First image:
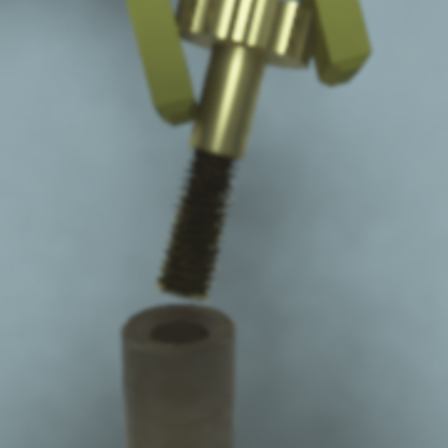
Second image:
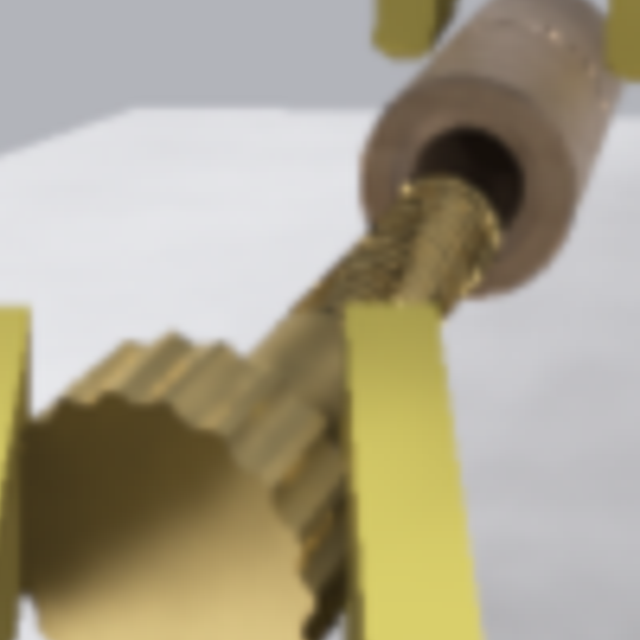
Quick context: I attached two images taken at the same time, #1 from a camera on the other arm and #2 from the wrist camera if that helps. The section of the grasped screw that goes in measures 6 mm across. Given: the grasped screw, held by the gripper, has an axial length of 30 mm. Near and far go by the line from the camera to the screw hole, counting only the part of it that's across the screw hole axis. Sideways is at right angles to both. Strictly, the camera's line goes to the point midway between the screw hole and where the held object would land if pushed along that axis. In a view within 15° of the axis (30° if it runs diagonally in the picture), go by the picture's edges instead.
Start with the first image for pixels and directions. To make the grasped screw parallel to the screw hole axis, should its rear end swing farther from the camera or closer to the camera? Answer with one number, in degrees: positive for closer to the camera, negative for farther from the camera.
13
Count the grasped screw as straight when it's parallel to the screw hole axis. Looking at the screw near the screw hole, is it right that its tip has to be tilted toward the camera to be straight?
No
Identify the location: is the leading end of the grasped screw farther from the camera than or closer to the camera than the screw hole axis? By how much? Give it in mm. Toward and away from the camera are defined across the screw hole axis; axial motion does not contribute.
farther, 1.3 mm
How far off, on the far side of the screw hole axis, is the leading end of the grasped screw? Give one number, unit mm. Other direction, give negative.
1.3
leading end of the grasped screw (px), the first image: (181, 293)
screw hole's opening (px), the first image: (178, 325)
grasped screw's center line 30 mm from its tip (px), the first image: (251, 6)
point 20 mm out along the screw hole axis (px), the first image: (176, 135)
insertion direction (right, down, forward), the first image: [-0.02, 0.94, 0.33]
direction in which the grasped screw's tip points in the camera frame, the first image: [-0.24, 0.97, 0.08]
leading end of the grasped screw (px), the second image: (449, 227)
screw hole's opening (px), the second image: (465, 188)
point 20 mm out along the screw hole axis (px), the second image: (400, 291)
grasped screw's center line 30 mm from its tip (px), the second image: (153, 558)
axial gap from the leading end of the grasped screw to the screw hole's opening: 3.1 mm
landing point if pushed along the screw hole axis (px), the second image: (457, 213)
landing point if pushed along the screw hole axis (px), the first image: (182, 319)
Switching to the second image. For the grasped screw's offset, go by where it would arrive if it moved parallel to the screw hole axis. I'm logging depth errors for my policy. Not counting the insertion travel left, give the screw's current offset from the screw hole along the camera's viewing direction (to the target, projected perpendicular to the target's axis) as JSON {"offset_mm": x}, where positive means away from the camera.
{"offset_mm": 1.3}
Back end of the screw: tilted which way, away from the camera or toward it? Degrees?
Away from the camera, 18°
